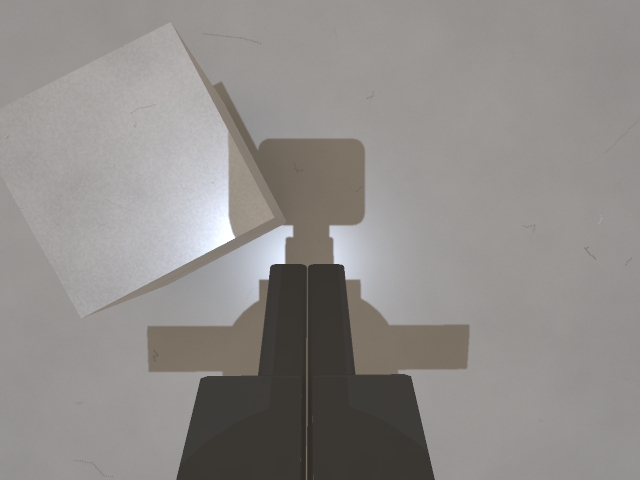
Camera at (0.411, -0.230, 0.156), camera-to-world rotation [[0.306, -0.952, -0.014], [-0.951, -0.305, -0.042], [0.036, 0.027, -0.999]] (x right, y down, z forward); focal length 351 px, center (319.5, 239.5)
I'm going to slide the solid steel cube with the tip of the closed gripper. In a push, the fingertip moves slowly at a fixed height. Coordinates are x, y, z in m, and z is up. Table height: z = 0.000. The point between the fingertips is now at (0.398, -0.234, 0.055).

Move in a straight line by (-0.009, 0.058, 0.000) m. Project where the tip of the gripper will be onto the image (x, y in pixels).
(102, 248)

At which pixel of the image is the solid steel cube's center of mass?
(168, 185)

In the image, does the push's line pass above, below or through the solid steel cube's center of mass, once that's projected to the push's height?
Below it

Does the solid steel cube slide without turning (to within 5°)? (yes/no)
no
